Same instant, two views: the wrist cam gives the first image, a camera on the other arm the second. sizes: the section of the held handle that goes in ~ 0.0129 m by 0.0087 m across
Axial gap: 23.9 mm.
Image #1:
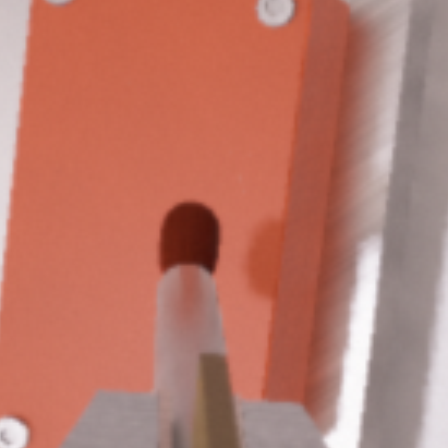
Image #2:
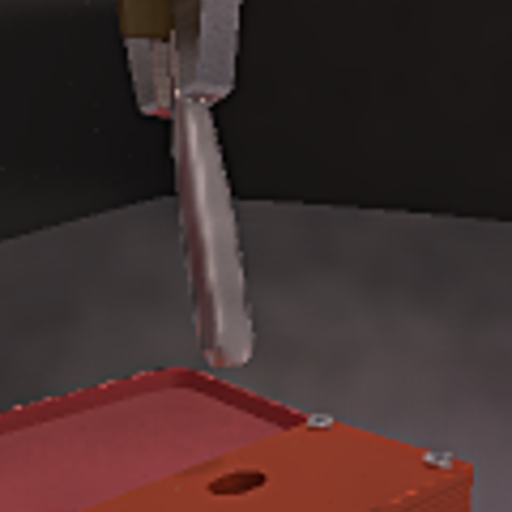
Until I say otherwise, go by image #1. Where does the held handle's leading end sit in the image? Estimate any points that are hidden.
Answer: [185, 300]
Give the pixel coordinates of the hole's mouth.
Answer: [189, 244]
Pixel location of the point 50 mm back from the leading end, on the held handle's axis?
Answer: [192, 416]
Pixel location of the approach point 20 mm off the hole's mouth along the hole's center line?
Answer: [153, 251]
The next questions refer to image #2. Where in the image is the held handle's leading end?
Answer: [230, 366]
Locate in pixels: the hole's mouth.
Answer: [237, 483]
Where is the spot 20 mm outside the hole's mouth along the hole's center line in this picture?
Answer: [230, 396]
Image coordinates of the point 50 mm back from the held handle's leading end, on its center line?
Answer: [195, 144]
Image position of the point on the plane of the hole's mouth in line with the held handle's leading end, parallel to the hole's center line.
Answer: [237, 467]
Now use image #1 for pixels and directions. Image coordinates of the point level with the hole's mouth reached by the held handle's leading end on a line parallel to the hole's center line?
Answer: [225, 287]
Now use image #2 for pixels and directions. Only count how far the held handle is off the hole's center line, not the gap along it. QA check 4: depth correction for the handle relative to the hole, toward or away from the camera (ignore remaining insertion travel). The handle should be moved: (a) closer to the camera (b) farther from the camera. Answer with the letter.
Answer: a
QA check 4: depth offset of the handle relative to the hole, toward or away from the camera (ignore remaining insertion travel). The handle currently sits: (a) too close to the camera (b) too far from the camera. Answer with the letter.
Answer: b
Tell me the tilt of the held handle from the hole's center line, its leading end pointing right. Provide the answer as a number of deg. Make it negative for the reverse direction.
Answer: 5.3
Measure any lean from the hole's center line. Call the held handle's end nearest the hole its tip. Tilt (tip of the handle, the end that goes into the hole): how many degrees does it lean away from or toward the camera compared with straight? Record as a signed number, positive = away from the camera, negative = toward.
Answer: -18.4°
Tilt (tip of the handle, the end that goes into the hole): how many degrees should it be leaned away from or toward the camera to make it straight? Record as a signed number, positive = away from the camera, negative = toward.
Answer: 18.4°
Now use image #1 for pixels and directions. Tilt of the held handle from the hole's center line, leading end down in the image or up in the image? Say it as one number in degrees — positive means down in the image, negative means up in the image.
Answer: -13.5
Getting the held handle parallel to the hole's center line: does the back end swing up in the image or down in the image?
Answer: up
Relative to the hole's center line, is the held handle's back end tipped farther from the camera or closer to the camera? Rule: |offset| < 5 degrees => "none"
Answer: closer
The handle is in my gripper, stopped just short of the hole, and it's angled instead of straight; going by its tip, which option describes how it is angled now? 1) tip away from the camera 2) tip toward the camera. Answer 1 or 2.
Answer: 1
